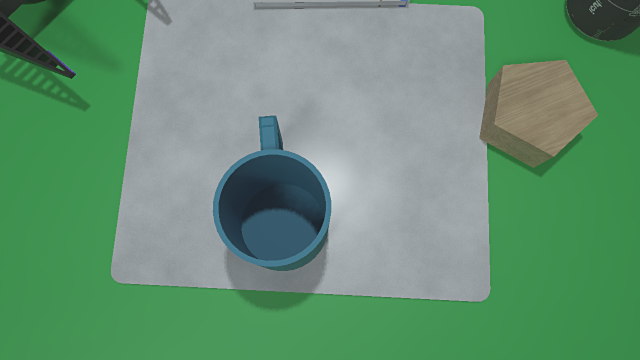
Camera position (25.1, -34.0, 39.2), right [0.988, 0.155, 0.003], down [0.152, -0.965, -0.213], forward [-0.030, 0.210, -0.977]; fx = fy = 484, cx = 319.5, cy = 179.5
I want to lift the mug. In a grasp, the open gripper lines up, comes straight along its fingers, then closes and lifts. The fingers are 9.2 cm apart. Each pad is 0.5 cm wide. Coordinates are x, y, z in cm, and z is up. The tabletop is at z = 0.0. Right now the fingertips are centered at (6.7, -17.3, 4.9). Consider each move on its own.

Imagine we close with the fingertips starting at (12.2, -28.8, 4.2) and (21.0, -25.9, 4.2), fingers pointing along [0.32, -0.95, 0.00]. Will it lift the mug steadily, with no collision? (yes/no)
no

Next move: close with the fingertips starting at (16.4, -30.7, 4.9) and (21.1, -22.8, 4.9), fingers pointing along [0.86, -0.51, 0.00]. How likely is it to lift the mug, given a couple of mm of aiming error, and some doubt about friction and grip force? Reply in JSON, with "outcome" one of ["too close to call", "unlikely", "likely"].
{"outcome": "likely"}

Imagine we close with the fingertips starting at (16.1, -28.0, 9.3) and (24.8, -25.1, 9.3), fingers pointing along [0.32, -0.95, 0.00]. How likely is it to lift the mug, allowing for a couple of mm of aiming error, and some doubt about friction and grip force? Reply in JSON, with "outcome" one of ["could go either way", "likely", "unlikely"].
{"outcome": "unlikely"}

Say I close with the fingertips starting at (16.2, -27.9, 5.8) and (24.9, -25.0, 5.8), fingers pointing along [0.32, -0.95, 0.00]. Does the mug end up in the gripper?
Yes
